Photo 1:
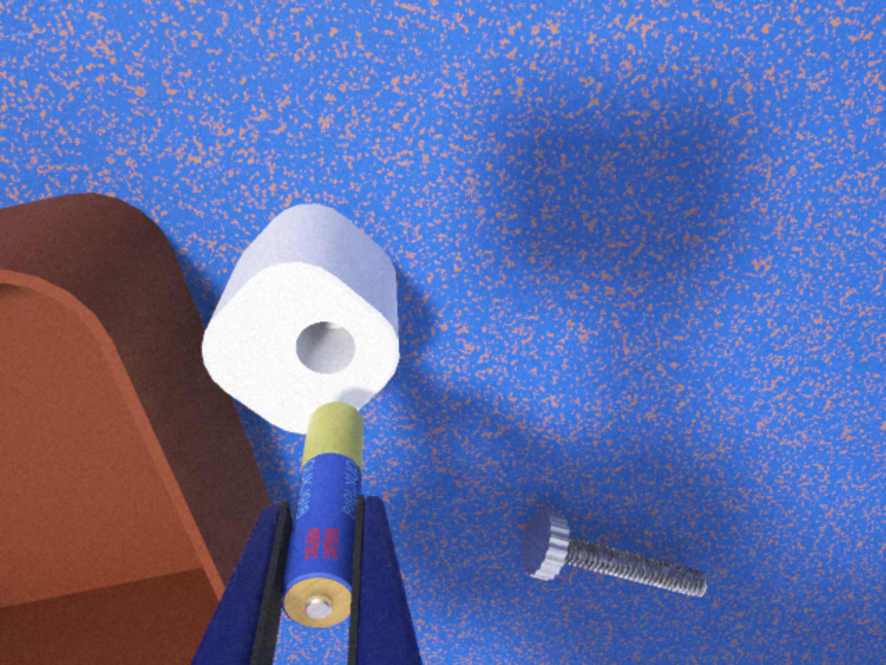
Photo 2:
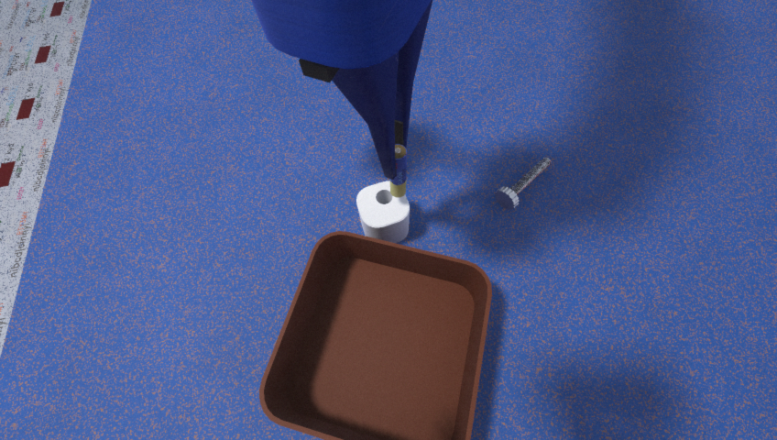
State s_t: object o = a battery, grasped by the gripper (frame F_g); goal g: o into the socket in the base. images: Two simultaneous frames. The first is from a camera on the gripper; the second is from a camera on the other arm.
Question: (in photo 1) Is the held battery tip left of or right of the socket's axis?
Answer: right
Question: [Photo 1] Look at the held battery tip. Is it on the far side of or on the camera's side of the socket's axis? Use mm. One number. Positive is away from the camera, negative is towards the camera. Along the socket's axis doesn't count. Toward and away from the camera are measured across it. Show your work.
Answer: Photo 1: tip at (336, 424), socket at (325, 348)
Photo 2: tip at (398, 191), socket at (384, 196)
Let g be the gap along the axis, d the offset away from photo 1's camera, and s the offset to the right in photo 1
s ≈ 3.8 mm
In photo 1 it looks 14.0 mm out along the axis: 0.48 g + 0.88 d - 0.02 s = 14.0
In photo 2 it looks 3.0 mm out along the axis: 0.49 g - 0.57 d + 0.66 s = 3.0
Solving: g = 12.0 mm, d = 9.5 mm
Final answer: 9.5
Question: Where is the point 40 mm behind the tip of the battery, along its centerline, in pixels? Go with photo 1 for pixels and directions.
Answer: (320, 581)
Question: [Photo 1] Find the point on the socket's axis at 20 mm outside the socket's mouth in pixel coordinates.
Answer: (317, 402)
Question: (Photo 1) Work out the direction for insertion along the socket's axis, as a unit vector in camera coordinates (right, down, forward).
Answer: [-0.07, -0.45, 0.89]
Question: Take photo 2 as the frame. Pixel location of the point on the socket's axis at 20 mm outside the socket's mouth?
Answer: (382, 181)
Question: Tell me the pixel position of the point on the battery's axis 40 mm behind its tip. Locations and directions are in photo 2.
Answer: (397, 155)
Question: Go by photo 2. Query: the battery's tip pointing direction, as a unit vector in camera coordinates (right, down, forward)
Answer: [0.01, 0.43, 0.90]
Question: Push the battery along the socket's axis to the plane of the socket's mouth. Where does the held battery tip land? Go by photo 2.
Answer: (398, 199)
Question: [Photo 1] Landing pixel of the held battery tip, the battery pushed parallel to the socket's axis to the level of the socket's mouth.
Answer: (339, 391)
